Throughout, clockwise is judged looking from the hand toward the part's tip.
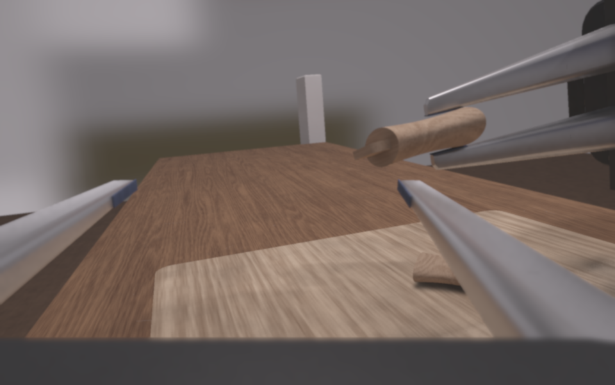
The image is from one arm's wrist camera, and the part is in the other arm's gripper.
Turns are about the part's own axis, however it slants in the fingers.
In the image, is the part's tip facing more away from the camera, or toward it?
Toward
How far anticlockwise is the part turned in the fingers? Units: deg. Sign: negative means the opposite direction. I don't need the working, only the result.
-14
